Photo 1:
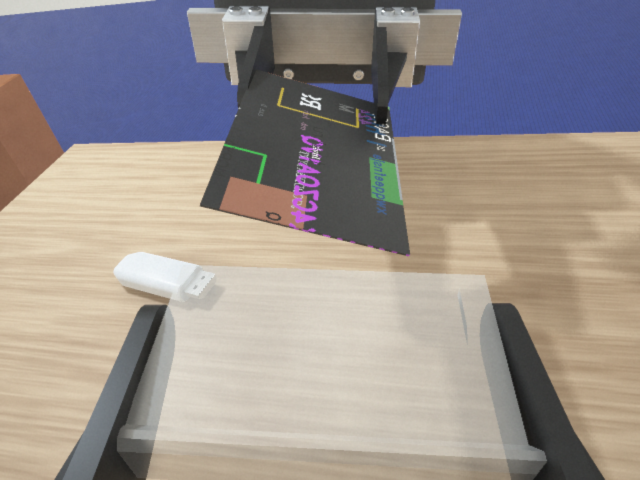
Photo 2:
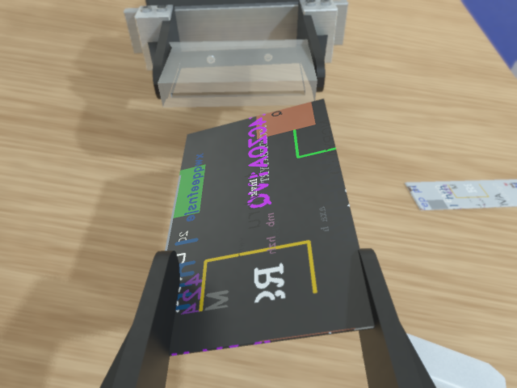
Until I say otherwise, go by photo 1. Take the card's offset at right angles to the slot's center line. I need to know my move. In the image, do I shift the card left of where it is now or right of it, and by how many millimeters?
Right of it, 6 mm

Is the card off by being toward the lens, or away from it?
Away from the lens, 1 mm.

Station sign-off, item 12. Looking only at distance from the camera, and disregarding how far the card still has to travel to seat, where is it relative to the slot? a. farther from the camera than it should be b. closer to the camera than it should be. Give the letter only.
a

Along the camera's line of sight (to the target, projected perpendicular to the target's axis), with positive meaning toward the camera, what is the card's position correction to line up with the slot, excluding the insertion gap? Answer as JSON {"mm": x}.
{"mm": 1}

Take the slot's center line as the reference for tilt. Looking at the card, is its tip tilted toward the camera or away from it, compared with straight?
toward
